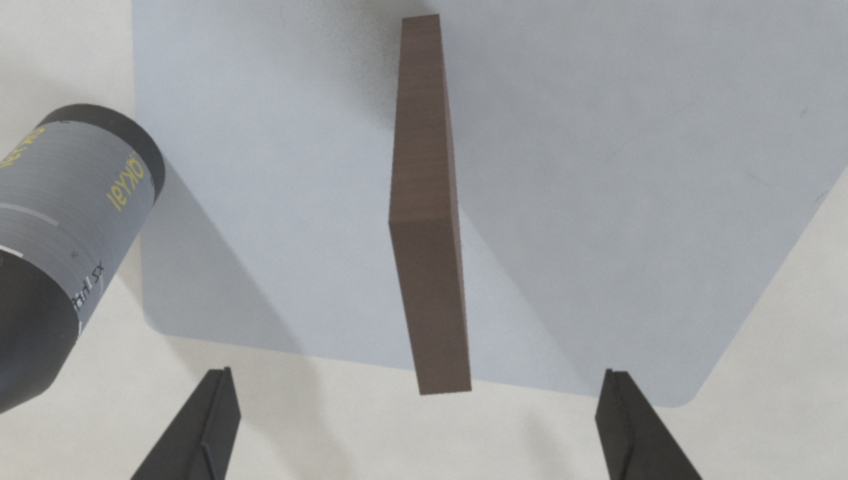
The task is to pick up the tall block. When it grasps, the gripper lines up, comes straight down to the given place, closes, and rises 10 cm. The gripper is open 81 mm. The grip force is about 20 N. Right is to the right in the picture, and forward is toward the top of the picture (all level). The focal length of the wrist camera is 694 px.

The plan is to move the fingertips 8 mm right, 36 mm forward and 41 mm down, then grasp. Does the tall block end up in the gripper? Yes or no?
Yes
